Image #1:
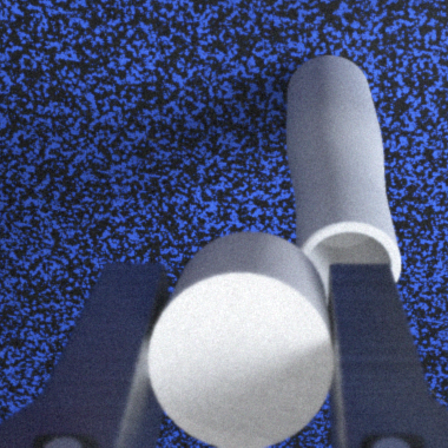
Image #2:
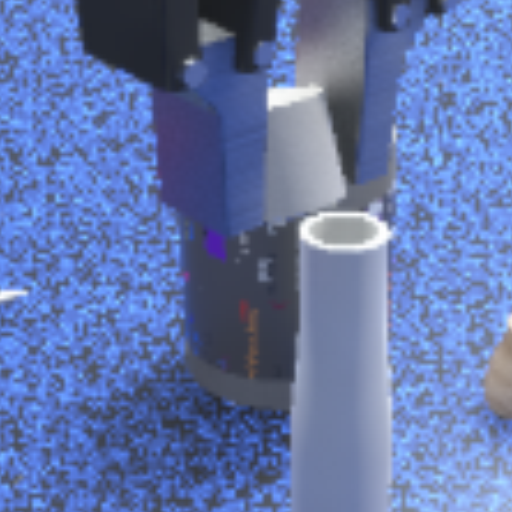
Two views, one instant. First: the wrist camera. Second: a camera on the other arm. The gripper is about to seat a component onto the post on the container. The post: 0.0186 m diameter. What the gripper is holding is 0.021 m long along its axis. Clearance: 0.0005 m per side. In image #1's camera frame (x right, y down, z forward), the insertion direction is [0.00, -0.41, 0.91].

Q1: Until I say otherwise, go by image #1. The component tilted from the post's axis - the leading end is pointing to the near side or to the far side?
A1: far side
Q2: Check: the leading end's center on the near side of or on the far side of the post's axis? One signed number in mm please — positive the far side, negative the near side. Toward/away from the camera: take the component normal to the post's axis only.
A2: -0.7
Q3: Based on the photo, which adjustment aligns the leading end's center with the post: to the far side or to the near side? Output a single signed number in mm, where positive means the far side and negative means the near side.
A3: +0.7
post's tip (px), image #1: (348, 268)
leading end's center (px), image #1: (250, 305)
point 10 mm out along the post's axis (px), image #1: (352, 304)
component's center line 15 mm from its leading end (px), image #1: (244, 343)
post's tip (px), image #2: (344, 230)
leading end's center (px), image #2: (284, 206)
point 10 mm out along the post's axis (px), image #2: (344, 186)
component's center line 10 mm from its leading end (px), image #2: (273, 156)
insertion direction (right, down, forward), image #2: [-0.07, 0.88, 0.47]
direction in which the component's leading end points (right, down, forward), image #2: [0.17, 0.94, 0.29]
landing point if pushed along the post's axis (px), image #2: (284, 254)
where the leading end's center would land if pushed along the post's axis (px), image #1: (254, 266)
